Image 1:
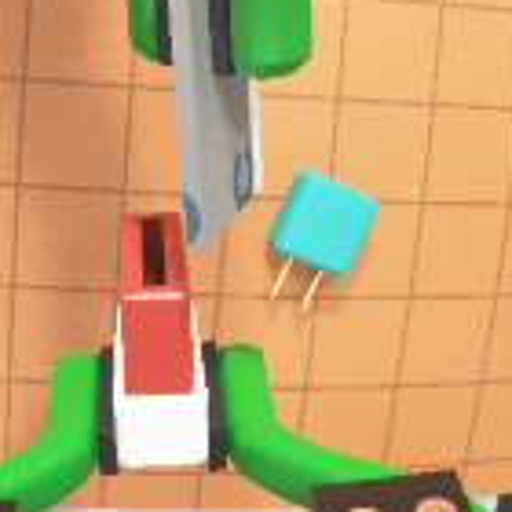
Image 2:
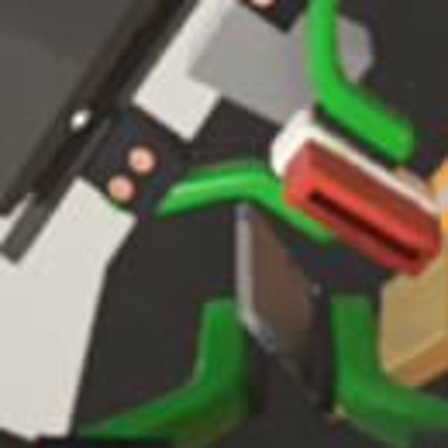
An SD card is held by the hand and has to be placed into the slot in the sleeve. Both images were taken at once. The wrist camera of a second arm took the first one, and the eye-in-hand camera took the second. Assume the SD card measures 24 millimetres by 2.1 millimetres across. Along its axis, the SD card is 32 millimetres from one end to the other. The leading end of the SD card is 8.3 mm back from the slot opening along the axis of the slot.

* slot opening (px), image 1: (152, 249)
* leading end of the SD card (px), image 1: (228, 216)
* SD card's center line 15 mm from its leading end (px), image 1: (220, 92)
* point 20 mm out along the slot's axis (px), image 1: (146, 102)
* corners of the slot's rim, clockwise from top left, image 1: (141, 218), (162, 217), (167, 285), (142, 286)
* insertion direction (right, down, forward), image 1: [0.05, 0.99, 0.15]
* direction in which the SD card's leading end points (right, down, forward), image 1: [0.08, 0.99, 0.12]
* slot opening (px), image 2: (365, 227)
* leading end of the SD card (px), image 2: (281, 254)
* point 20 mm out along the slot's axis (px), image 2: (376, 288)
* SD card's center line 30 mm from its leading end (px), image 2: (292, 361)
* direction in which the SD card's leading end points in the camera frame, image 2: [-0.04, -0.26, 0.97]
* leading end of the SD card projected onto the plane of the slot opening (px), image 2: (281, 230)
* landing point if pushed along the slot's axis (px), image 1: (229, 280)

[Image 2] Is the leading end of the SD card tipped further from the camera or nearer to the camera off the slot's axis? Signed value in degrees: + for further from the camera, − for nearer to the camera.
0

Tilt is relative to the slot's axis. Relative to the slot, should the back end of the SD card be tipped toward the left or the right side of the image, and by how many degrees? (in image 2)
Toward the left side, 2 degrees

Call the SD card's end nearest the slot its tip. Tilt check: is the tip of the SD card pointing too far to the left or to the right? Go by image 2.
left

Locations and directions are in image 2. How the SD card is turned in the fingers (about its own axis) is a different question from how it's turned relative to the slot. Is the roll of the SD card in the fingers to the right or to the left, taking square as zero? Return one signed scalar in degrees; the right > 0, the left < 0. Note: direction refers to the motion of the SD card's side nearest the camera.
-31

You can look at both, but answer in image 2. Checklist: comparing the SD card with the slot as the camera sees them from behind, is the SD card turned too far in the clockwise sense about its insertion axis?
Yes

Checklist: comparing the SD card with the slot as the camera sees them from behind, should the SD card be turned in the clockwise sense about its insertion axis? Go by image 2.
No

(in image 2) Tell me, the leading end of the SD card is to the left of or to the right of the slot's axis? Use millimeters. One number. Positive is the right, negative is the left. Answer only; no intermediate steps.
-15

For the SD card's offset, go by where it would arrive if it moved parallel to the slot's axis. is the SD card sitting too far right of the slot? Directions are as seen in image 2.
no
